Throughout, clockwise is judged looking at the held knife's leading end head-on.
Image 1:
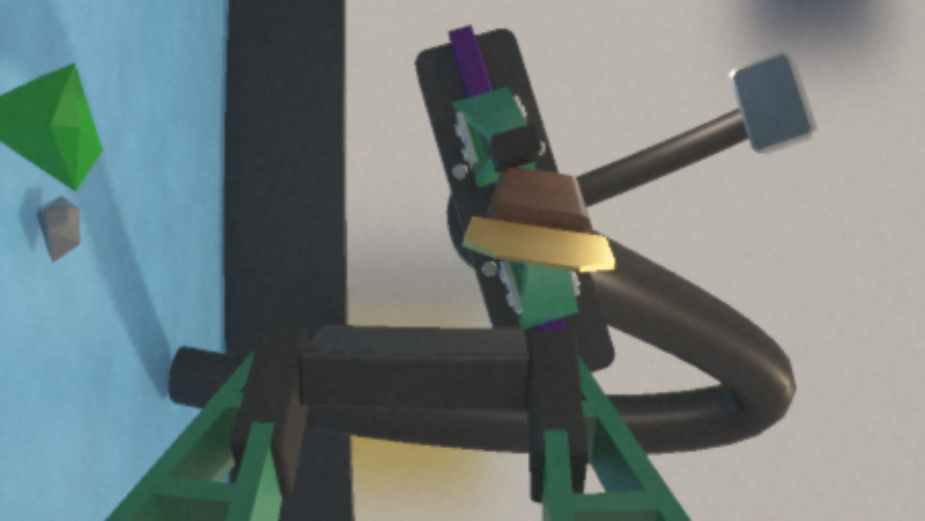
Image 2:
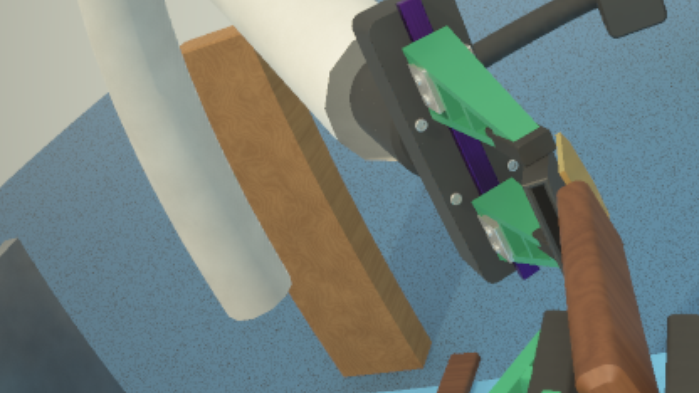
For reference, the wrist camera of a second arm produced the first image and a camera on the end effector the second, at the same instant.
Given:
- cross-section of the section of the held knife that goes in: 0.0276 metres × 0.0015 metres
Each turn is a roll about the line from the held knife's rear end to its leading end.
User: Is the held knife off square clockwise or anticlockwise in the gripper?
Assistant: clockwise
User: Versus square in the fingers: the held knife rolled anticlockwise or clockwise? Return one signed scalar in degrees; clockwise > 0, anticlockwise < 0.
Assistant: 26.6
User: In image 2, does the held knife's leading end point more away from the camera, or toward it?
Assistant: away
